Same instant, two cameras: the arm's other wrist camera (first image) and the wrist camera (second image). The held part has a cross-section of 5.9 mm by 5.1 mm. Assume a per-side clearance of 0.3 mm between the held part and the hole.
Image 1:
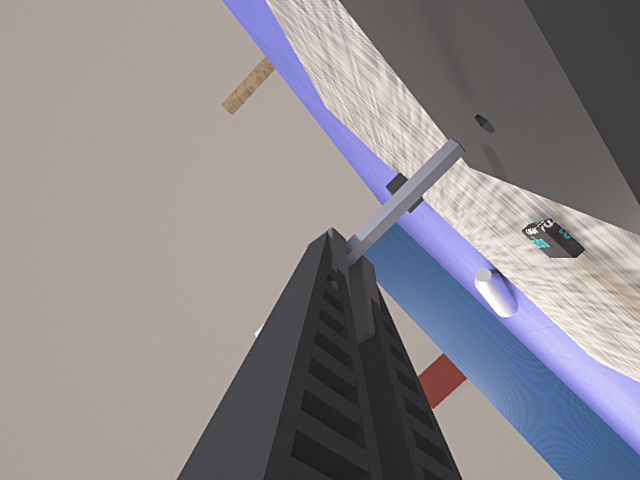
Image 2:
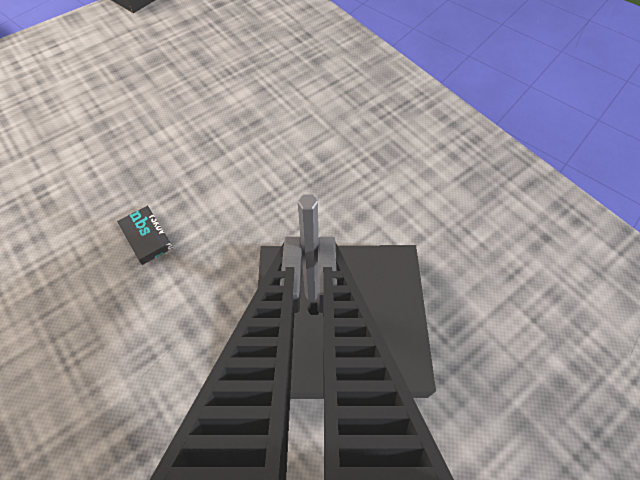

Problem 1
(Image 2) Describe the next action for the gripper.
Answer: Move the held part 1 mm to the right and 3 mm toward the viewer. Then push it straight in.

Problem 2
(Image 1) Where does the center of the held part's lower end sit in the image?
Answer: (457, 145)

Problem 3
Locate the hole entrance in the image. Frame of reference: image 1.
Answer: (484, 124)

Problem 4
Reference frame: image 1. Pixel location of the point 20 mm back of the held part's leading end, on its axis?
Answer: (398, 204)

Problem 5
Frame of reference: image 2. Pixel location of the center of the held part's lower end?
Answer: (311, 295)

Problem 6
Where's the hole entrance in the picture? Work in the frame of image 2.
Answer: (314, 308)

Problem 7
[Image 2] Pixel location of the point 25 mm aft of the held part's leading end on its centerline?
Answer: (310, 269)

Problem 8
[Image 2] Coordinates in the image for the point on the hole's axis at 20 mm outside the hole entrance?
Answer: (313, 290)

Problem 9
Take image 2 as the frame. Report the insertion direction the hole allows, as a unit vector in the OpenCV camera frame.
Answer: [0.00, 0.49, 0.87]

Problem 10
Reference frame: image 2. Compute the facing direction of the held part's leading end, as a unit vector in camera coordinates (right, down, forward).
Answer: [0.00, 0.49, 0.87]

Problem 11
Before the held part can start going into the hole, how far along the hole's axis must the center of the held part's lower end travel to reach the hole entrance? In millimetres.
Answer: 7 mm

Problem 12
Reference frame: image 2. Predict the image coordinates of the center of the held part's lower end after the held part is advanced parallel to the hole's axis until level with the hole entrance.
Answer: (312, 301)

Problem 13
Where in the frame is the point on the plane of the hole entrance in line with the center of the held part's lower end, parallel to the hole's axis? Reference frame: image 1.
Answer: (478, 124)

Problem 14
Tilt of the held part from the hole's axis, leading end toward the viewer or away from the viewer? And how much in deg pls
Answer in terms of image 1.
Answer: 0°
